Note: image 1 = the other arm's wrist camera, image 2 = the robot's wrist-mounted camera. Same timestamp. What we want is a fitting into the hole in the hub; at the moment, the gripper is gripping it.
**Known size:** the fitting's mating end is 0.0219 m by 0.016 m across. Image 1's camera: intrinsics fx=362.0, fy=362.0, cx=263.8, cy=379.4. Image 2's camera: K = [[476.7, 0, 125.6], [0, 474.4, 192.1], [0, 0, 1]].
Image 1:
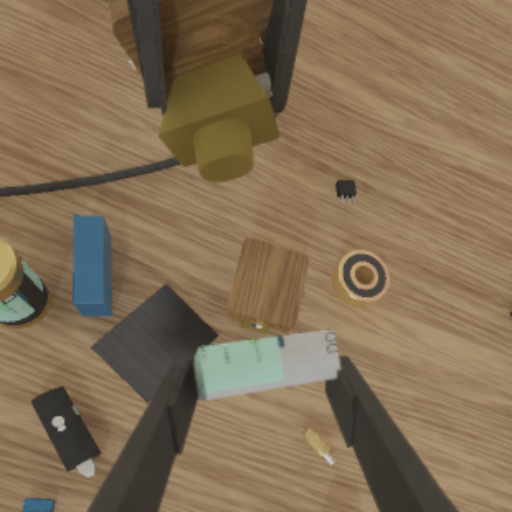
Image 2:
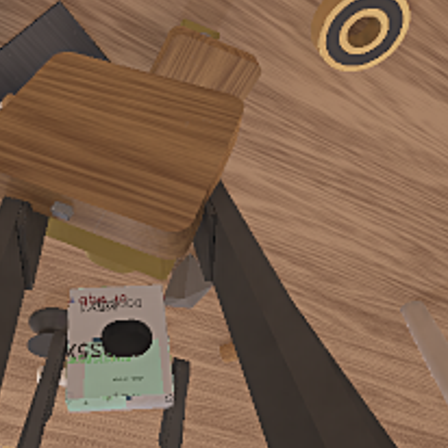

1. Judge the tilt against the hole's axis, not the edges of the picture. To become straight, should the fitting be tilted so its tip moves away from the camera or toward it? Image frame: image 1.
It should be tilted so its tip moves toward the camera.
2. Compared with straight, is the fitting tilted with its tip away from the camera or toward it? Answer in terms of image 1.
It's tilted with its tip away from the camera.
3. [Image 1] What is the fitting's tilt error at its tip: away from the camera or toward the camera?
The tip is off by 1.6° away from the camera.
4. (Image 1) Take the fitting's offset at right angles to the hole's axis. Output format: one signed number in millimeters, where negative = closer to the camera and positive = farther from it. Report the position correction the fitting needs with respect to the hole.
1.5
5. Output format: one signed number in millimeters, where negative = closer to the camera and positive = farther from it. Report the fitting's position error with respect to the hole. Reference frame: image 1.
-1.5
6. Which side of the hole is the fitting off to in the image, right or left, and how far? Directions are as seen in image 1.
Left, 2.2 mm
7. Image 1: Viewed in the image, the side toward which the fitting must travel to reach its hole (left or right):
Right
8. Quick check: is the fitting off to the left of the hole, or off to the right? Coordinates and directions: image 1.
It's off to the left.
